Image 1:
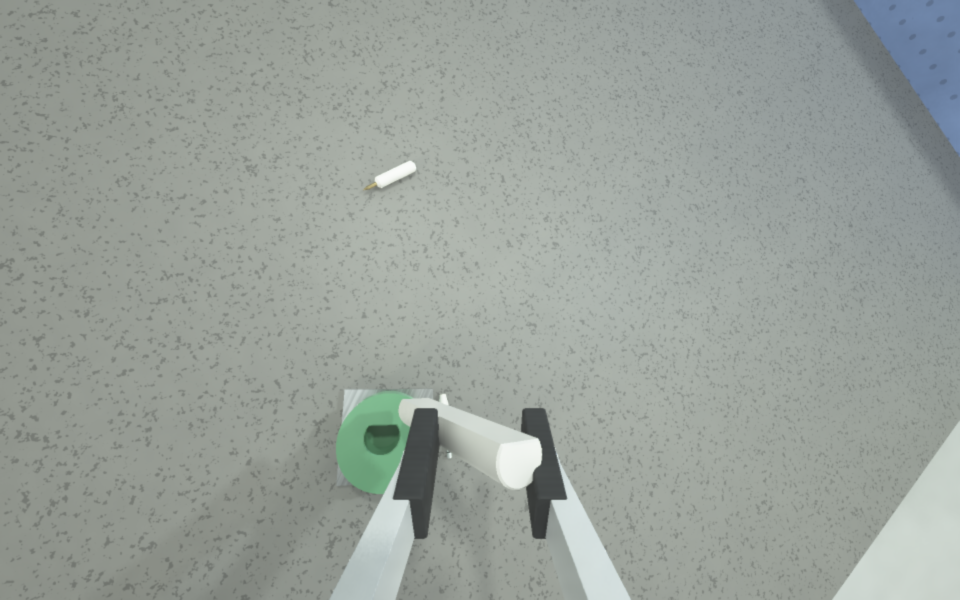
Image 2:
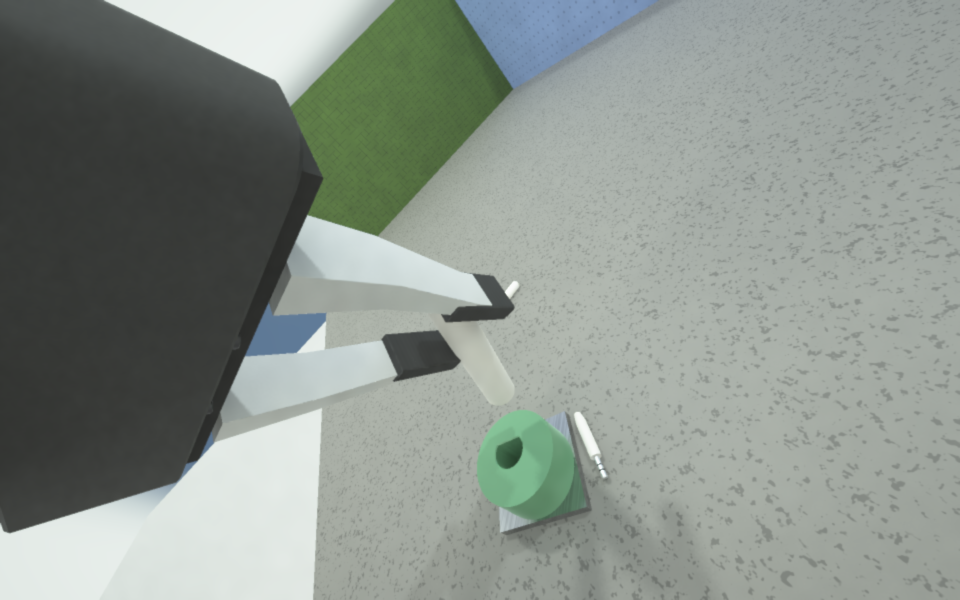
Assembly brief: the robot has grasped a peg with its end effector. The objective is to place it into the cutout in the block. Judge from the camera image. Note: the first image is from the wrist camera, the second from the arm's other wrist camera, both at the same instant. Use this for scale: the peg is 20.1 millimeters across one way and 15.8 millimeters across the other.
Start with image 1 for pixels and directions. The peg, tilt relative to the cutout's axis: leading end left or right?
left

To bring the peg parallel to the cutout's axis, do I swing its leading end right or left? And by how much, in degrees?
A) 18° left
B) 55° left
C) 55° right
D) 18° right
D
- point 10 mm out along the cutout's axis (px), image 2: (499, 444)
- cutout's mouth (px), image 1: (382, 436)
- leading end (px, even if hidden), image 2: (500, 392)
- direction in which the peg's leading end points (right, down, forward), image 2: [0.37, 0.69, 0.62]

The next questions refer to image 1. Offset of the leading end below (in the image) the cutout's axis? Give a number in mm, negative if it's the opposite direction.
-21.1

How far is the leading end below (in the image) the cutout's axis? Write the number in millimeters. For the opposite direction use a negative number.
-21.1
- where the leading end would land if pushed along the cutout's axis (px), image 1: (412, 403)
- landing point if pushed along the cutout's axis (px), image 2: (527, 413)
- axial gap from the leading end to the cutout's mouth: 31.0 mm

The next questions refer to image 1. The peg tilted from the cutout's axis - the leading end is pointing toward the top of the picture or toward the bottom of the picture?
up

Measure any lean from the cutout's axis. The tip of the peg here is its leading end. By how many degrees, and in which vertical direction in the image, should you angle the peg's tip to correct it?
4° down
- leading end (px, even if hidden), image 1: (414, 408)
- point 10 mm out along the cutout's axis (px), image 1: (381, 439)

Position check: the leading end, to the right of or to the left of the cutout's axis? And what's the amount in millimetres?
18.9 mm right

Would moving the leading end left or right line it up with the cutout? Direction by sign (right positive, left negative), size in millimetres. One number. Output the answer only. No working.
-18.9
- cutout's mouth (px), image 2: (508, 450)

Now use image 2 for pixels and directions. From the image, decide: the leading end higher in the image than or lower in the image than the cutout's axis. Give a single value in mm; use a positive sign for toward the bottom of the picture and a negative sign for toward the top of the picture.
-28.2
